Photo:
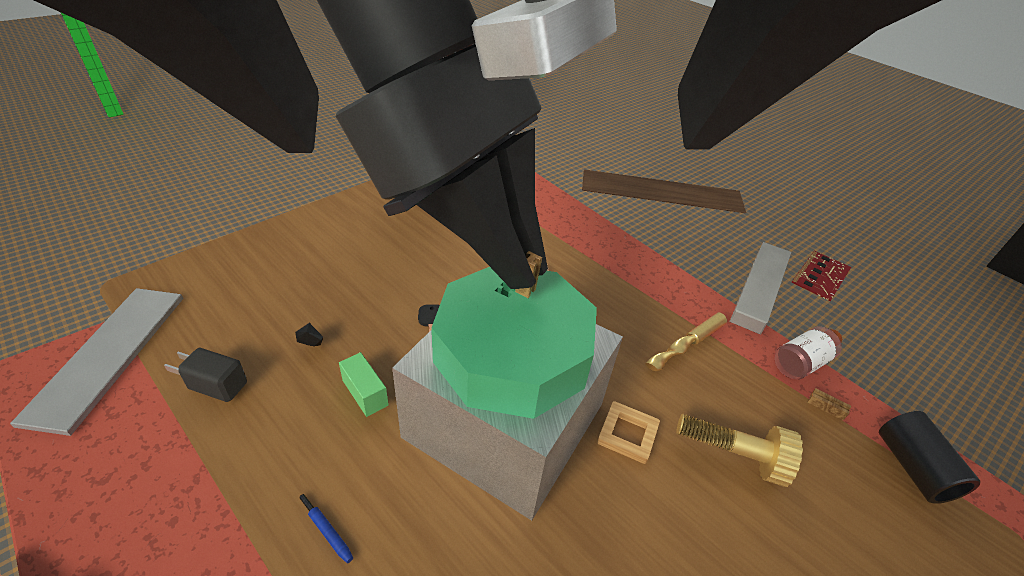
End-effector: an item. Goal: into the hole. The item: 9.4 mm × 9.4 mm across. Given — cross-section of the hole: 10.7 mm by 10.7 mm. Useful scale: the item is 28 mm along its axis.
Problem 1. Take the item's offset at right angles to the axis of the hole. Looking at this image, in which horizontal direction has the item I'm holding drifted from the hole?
To the right.

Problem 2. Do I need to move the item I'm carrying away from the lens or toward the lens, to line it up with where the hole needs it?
I need to move it away from the lens.

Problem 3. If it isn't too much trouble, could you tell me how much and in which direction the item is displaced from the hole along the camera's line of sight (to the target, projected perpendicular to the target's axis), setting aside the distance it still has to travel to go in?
6.5 mm toward the camera

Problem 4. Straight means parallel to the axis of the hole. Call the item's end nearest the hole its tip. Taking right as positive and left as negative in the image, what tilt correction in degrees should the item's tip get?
3°

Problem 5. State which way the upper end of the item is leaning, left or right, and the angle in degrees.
Right, 3 degrees
